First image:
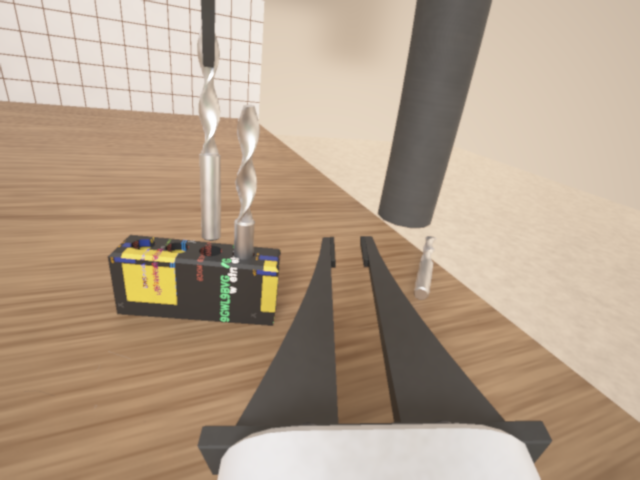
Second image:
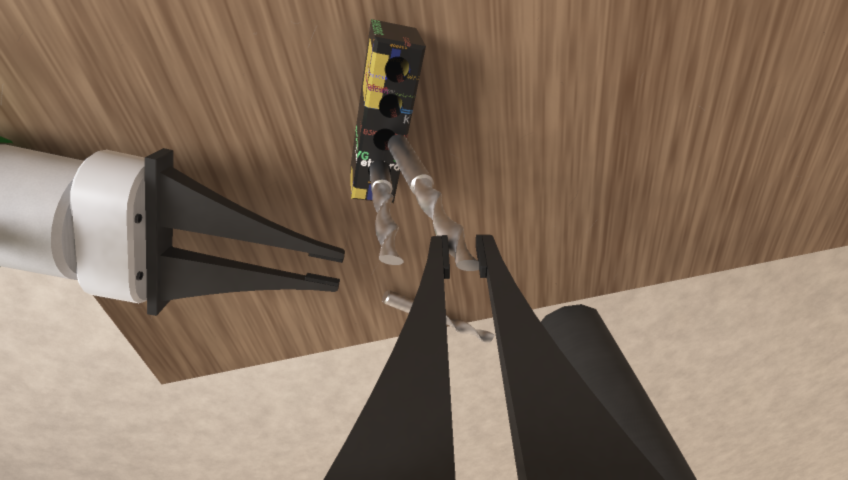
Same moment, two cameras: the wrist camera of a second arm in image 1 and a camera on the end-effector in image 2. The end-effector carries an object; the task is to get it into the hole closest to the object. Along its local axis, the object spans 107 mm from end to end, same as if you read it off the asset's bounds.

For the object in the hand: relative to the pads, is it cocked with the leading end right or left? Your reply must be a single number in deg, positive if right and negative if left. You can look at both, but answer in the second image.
-16.1
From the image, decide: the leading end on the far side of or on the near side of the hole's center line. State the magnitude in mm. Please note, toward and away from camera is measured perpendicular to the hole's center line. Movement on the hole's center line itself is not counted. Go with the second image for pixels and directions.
far side, 1.1 mm
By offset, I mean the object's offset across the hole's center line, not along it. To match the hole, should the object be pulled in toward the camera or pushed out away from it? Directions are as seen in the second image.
Pulled in
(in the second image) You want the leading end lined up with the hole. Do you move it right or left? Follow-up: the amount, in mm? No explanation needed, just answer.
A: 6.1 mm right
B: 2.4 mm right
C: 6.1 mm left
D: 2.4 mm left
C
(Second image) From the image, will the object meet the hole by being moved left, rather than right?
Yes
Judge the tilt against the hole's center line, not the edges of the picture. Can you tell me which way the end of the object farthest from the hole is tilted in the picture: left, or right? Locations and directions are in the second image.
Right
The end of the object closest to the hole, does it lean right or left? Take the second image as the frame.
It leans left.
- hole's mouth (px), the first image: (210,250)
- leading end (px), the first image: (211,238)
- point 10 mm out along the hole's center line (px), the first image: (210,235)
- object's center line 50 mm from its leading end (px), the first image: (210,149)
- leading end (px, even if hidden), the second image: (397,143)
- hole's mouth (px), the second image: (385,139)
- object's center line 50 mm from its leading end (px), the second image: (424,188)
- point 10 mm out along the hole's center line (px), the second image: (386,147)
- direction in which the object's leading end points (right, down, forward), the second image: [-0.28, -0.56, 0.78]
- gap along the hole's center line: 4.8 mm
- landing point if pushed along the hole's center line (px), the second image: (396,139)
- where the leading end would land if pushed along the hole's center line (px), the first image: (211,245)
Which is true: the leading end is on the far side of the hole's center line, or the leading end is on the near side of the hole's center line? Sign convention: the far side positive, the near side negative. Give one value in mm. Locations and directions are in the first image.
6.2
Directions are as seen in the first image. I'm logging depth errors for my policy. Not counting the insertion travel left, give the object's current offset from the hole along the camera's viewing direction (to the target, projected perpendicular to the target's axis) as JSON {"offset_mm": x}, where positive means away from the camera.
{"offset_mm": 6.2}
